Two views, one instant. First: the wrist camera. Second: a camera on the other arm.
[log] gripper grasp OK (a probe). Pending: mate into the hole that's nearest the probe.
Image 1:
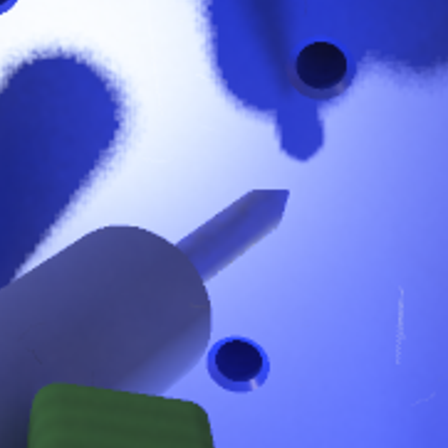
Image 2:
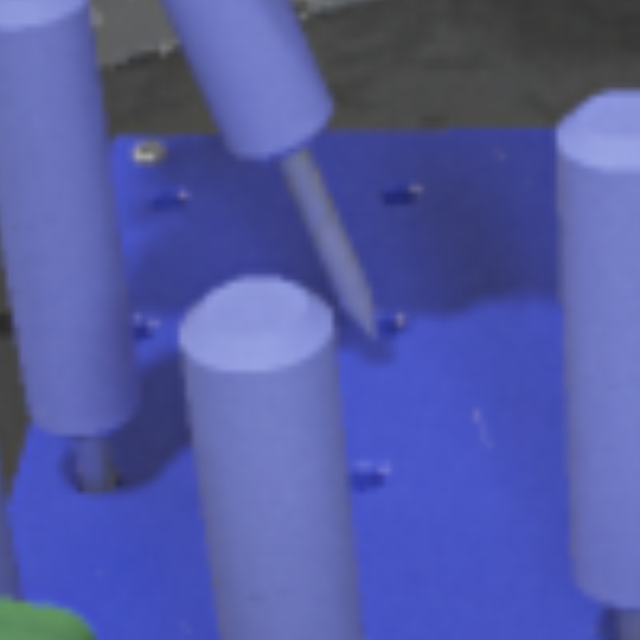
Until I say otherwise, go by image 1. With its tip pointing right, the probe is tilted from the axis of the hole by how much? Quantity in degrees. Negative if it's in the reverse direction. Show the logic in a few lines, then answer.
Tip at (286, 192)
30 mm back along its center line: (131, 307)
If it were straight, that would be at (245, 340)
The difference has a component of 119.7 px left
At about 14.12 px/mm, that's 119.7 / 14.12 = 8.5 mm
Its rear end leans asin(8.5 / 30) = 16° that way, so its tip points right
Answer: 16
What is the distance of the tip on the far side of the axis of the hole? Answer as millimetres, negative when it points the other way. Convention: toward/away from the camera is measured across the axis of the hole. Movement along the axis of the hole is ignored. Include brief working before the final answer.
Image 1: tip at (286, 192), hole at (320, 68)
Image 2: tip at (373, 338), hole at (382, 323)
Let g be the gap along the axis, d the offset away from image 1's camera, and s the offset to the right in image 1
s ≈ 0.0 mm
In image 1 it looks 11.0 mm out along the axis: 0.3 g + 0.95 d = 11.0
In image 2 it looks -1.6 mm out along the axis: 0.83 g - 0.55 d - 0.06 s = -1.6
Solving: g = 4.8 mm, d = 10.1 mm
Answer: 10.1
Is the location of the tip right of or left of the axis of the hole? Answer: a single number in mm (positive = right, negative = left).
0.0
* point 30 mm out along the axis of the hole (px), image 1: (286, 191)
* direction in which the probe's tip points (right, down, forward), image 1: [0.55, -0.27, 0.79]
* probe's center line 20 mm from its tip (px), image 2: (311, 196)
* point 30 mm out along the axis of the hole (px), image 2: (365, 100)
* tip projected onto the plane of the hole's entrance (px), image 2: (376, 372)
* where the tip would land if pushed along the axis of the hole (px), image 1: (291, 173)
